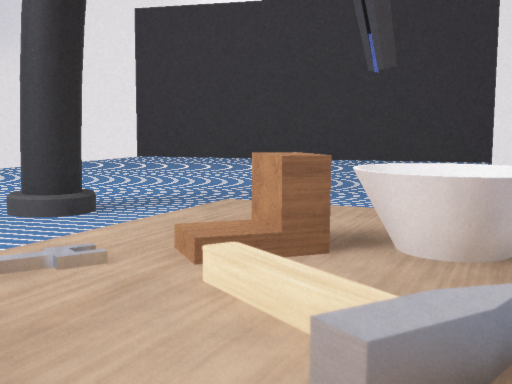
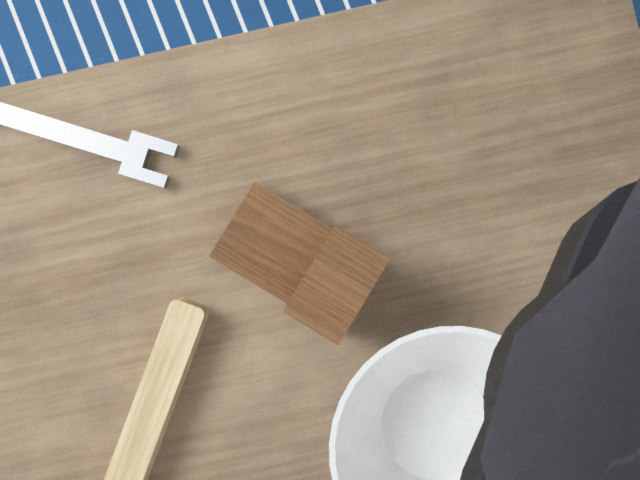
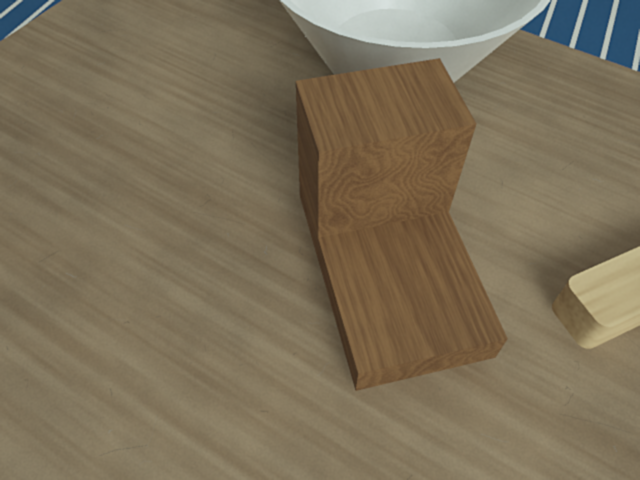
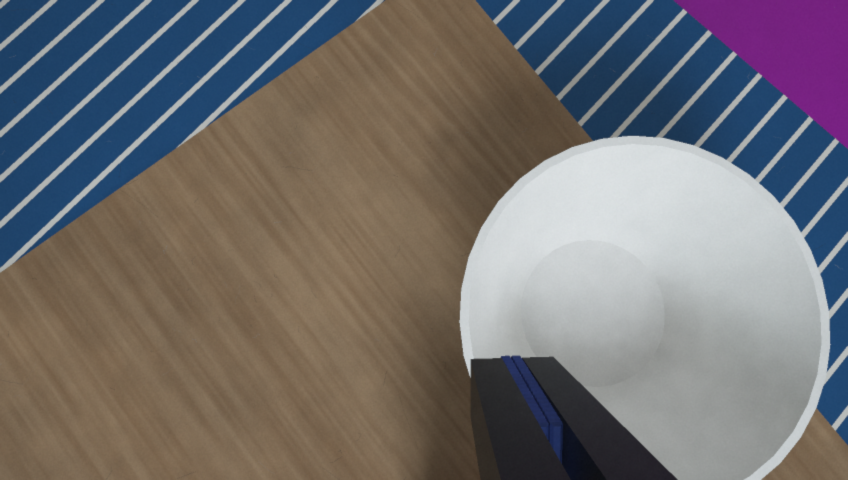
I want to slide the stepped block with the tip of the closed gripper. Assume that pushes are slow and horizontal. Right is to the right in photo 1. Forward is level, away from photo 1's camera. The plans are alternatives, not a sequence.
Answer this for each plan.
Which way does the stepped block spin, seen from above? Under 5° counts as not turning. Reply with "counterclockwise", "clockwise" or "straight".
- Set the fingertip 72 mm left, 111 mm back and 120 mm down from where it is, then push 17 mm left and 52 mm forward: straight
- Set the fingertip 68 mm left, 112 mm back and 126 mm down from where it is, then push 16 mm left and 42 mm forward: straight
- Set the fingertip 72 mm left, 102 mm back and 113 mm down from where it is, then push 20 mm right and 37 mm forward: counterclockwise
